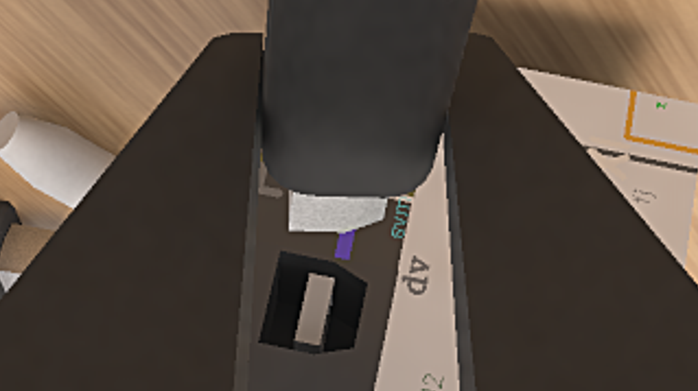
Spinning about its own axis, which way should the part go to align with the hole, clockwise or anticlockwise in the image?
It should go clockwise.
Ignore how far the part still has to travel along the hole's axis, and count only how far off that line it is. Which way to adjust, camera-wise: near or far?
Near.
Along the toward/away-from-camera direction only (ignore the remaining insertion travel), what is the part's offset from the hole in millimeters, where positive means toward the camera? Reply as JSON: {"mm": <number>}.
{"mm": -2}
